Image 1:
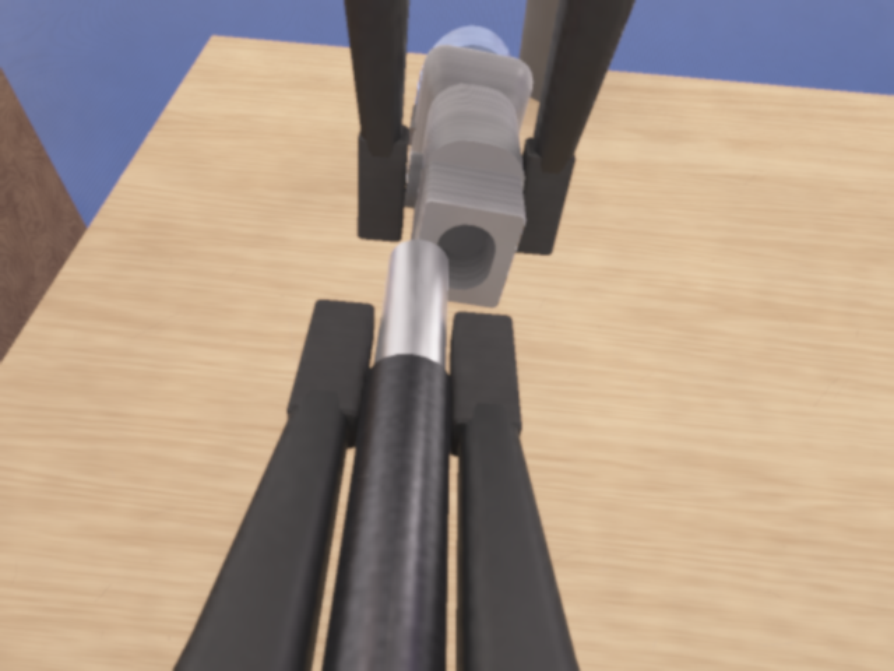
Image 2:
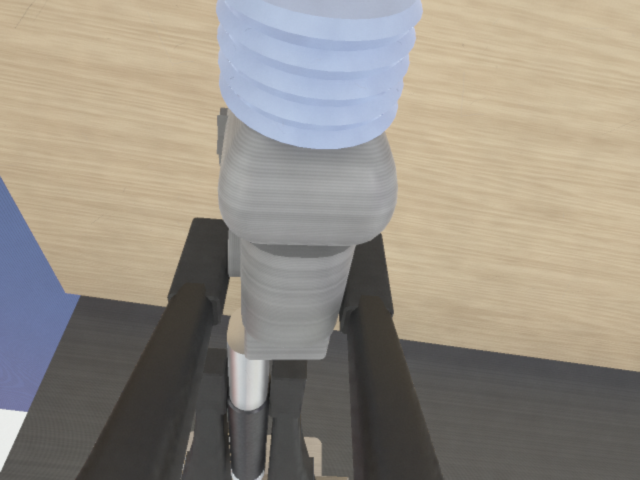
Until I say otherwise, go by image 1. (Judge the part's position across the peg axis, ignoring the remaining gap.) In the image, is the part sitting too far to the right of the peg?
Yes
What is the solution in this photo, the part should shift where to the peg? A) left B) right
A
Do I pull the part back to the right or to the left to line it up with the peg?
left
